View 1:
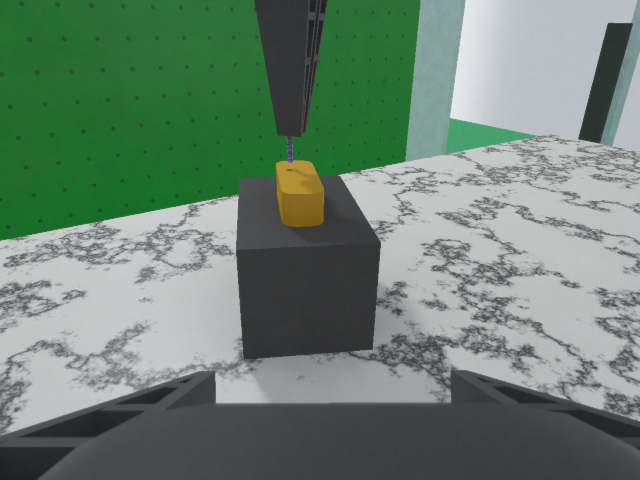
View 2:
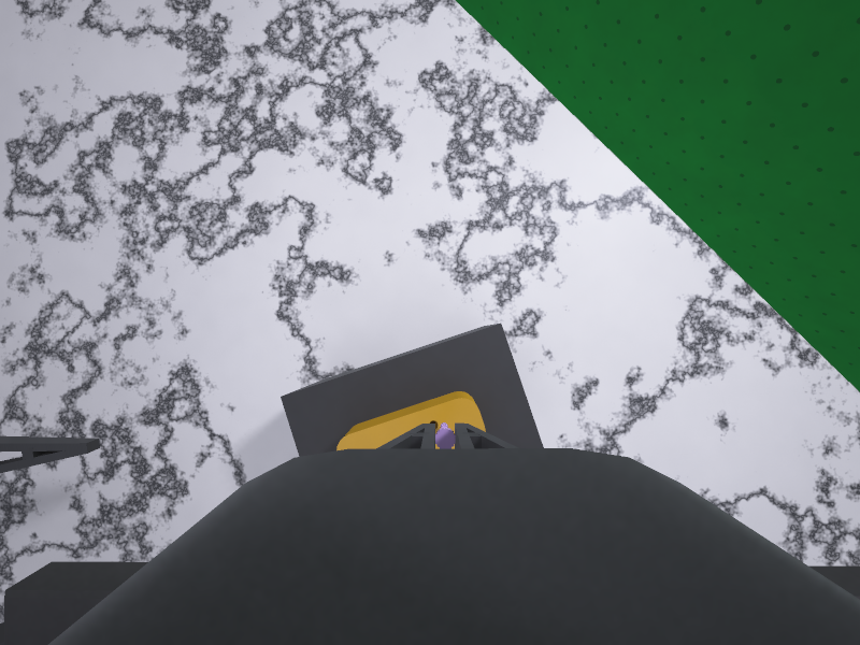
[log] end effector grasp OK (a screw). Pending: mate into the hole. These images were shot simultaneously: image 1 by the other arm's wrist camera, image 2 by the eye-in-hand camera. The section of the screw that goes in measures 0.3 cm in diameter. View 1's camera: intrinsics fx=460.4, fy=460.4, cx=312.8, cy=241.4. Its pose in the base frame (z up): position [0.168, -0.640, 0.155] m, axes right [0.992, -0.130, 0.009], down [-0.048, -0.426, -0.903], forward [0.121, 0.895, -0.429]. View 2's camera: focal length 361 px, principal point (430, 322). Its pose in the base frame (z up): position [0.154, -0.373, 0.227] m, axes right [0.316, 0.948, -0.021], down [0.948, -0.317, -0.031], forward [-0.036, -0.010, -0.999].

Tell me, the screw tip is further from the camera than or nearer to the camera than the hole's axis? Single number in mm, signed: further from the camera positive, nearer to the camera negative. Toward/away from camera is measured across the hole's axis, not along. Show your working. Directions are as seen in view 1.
View 1: tip at (290, 162), hole at (290, 170)
View 2: tip at (444, 426), hole at (433, 425)
Let g be the gap along the axis, d the offset away from view 1's camera, and s the offset to the right in view 1
s ≈ 0.4 mm
In view 1 it looks 4.3 mm out along the axis: 0.96 g + 0.28 d = 4.3
In view 2 it looks 4.3 mm across the axis (right is positive): 0.96 d + 0.28 s = 4.3
Solving: g = 3.2 mm, d = 4.4 mm
So: 4.4
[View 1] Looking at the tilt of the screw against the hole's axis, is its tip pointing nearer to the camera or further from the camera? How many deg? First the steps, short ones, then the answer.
If it were straight, the screw would be seen about 74° from end-on
It's seen about 75° from end-on
Its rear end leans 75 - 74 = 1° further from the camera, so its tip points nearer to the camera
So: 1° nearer
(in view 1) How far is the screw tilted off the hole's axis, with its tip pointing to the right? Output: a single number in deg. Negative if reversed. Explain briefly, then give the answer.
Tip at (290, 162)
10 mm back along its center line: (289, 145)
If it were straight, that would be at (290, 145)
The difference has a component of 0.8 px to the left
At about 1.77 px/mm, that's 0.8 / 1.77 = 0.5 mm
Its rear end leans asin(0.5 / 10) = 3° that way, so its tip points to the right
So: 3
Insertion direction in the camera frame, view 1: [-0.01, 0.90, 0.43]
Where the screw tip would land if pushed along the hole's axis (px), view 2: (443, 424)
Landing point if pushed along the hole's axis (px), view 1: (290, 167)
